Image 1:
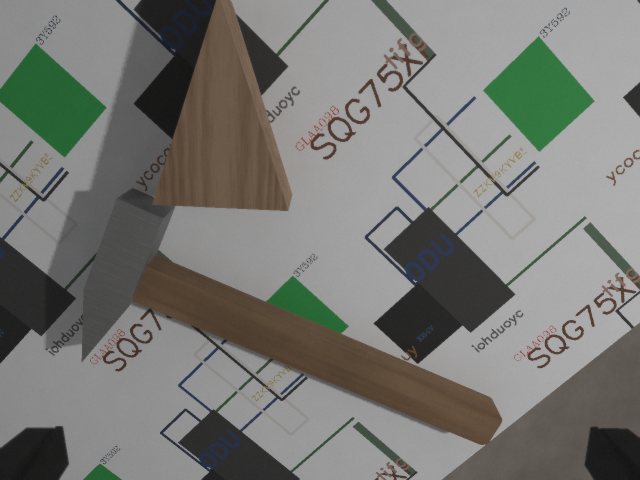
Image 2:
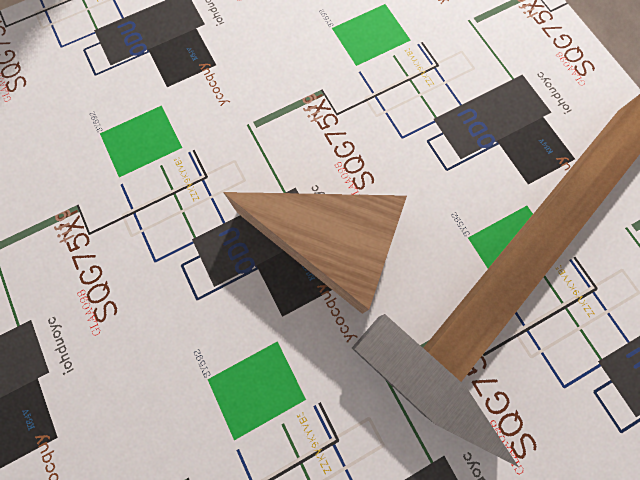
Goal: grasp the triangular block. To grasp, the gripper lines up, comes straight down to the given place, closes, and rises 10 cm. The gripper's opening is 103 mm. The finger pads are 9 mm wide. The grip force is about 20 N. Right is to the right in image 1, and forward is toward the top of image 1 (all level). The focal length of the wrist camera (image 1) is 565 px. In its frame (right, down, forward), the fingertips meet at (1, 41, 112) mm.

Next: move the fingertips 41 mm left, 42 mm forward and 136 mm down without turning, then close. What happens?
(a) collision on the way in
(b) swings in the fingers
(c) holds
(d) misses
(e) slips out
d

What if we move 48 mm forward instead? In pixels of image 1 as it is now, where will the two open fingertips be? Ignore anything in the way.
(30, 208) and (625, 207)
